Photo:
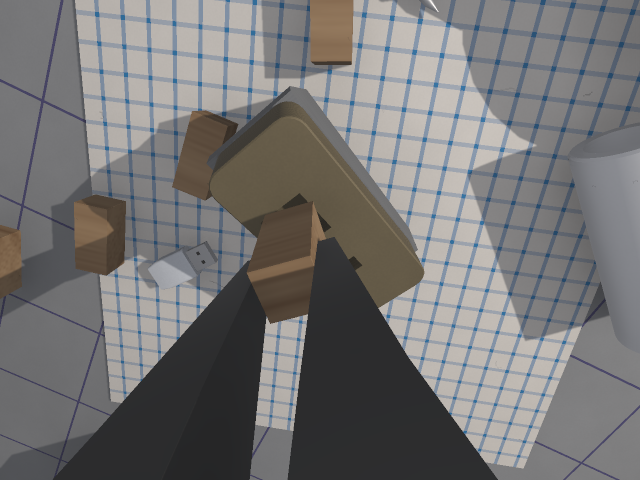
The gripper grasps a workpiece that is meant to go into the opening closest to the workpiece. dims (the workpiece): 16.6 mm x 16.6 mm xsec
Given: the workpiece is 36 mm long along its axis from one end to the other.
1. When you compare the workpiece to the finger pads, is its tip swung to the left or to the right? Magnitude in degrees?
0°

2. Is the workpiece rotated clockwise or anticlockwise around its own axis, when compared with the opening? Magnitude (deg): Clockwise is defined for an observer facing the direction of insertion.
clockwise, 21°

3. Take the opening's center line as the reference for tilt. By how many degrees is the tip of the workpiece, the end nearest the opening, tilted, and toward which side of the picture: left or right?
5° to the right

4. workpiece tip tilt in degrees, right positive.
5

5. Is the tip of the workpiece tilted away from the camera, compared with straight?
Yes

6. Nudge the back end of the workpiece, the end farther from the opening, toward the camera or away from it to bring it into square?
Away from it
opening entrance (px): (296, 225)
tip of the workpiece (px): (296, 229)
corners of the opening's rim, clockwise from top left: (260, 223), (299, 193), (331, 227), (293, 254)
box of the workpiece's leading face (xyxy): [265, 200, 327, 256]
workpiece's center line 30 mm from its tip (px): (291, 277)
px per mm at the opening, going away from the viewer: 2.5
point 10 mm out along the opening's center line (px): (297, 241)
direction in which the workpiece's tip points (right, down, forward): [0.00, -0.45, 0.89]
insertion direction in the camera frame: [-0.09, -0.54, 0.84]
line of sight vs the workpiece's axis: 26°
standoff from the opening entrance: 0.003 m
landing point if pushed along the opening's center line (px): (296, 225)
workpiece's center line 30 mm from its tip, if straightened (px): (301, 287)
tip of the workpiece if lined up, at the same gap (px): (296, 229)
